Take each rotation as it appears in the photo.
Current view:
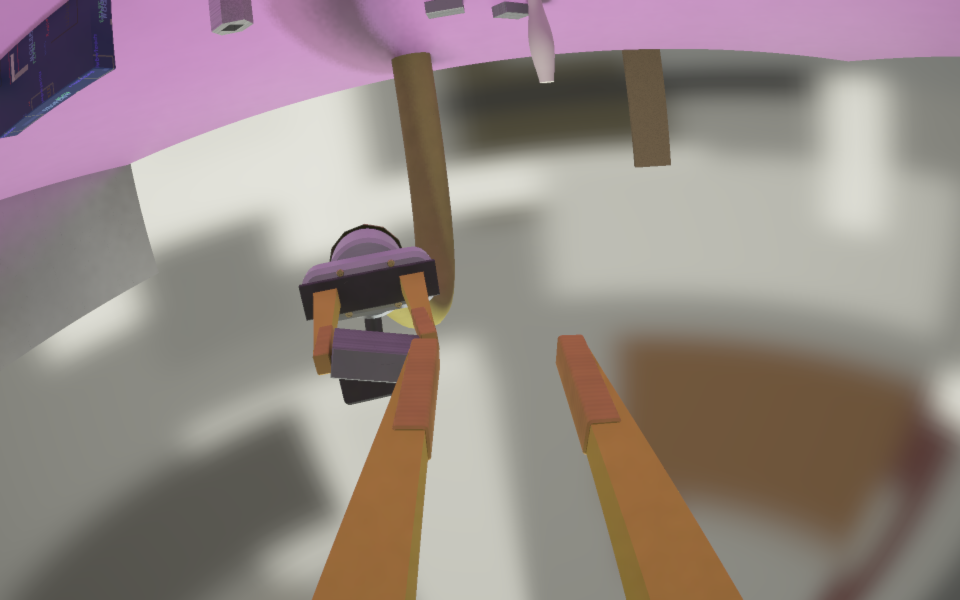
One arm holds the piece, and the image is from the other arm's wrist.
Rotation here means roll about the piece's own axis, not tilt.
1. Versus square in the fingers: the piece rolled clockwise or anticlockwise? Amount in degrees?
Clockwise, 17 deg
